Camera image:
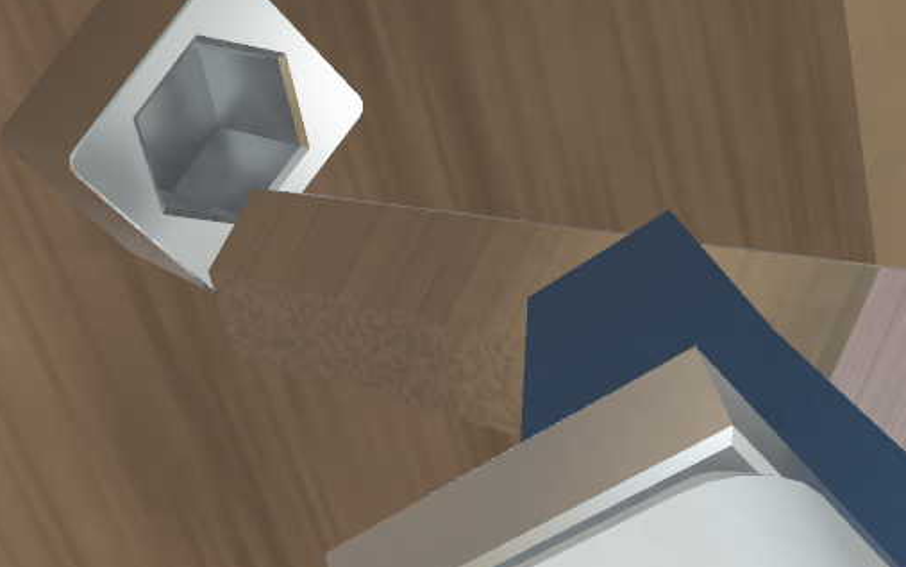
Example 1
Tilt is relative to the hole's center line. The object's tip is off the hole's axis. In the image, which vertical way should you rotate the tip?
Up
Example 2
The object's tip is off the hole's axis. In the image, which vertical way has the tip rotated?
Down
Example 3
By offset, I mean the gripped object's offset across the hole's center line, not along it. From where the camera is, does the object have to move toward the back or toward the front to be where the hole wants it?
back
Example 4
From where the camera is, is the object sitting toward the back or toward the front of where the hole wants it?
front
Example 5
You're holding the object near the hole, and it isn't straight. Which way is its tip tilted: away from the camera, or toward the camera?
toward
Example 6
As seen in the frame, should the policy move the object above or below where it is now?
Above
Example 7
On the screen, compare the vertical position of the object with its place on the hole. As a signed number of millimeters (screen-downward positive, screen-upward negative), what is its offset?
+15.7 mm
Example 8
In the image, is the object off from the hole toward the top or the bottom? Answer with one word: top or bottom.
bottom
